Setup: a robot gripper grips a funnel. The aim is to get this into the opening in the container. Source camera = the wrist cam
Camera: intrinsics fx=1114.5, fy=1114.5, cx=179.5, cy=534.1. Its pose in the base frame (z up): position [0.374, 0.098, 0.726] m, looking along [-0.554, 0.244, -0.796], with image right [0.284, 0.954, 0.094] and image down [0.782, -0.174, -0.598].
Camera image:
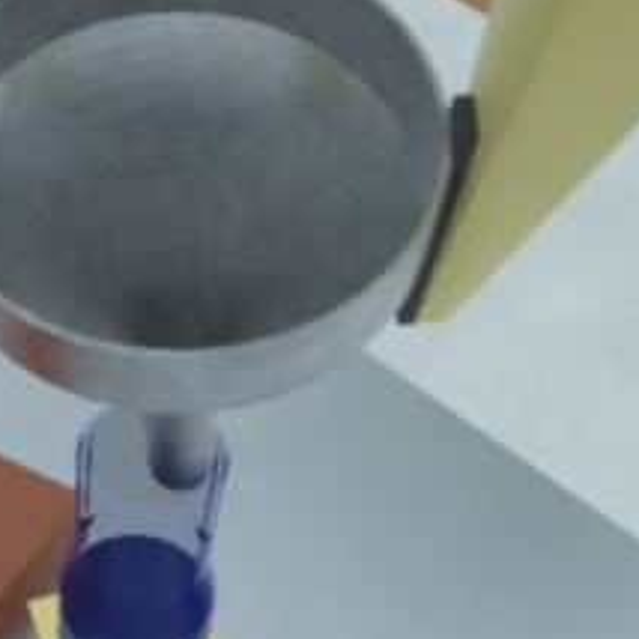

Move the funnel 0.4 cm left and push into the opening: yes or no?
No. Swing the funnel's upper end 4° right and 15° farther from the camera, pivoting on its lower end. Then make that move, and guide it straight in.

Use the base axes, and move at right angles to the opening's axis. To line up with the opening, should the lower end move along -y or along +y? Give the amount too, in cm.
0.3 cm -y

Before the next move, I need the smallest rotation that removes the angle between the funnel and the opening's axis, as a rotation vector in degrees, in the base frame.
[-9, -13, 0]

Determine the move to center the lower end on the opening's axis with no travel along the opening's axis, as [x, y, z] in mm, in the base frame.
[-4.1, -3.0, 0.0]

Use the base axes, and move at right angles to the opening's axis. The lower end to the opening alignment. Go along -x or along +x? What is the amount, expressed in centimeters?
0.4 cm -x
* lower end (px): [179, 463]
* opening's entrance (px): [153, 452]
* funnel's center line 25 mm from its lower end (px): [179, 382]
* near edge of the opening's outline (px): [146, 503]
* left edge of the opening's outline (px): [88, 444]
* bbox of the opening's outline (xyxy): [87, 405, 218, 504]
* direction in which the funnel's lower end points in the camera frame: [0.00, 0.37, 0.93]
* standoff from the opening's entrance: 0.1 cm
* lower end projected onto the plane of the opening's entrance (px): [179, 469]
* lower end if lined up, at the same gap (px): [154, 446]
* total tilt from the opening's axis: 16°
